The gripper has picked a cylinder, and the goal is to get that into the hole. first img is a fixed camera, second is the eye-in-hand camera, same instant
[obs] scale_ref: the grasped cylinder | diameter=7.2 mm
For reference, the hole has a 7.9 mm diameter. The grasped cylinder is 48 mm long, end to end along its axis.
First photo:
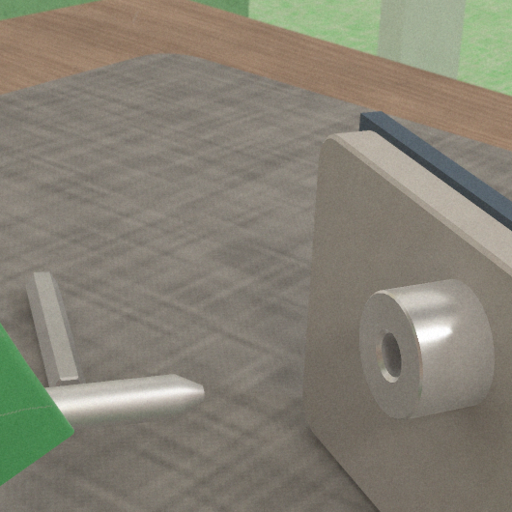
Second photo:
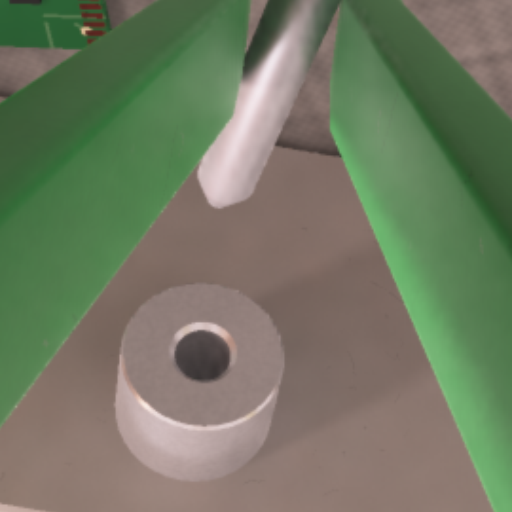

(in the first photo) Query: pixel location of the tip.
(202, 393)
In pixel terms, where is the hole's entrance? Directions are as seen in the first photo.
(388, 355)
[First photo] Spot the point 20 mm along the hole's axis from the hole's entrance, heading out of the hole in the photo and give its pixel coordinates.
(283, 375)
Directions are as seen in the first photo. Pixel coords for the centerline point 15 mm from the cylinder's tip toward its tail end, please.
(108, 403)
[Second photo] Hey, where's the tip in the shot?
(217, 199)
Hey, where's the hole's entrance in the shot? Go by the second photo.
(203, 351)
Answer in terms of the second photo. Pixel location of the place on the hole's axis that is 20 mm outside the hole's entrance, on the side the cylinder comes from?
(217, 269)
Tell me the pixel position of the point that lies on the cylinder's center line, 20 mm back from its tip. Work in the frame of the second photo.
(262, 95)
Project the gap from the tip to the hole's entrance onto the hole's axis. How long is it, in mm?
34.9 mm
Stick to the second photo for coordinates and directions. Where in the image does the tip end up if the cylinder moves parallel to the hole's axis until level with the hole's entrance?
(193, 352)
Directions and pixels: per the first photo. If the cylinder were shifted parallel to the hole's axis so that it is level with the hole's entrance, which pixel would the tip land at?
(392, 358)
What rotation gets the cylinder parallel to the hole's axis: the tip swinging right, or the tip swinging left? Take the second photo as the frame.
right
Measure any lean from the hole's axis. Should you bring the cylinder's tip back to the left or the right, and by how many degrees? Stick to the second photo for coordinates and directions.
The right, 9°
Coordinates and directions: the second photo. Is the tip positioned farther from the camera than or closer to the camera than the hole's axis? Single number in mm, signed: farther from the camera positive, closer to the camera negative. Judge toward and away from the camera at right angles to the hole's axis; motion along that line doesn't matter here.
-0.3
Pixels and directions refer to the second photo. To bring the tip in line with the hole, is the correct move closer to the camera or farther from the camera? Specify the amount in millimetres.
0.3 mm farther
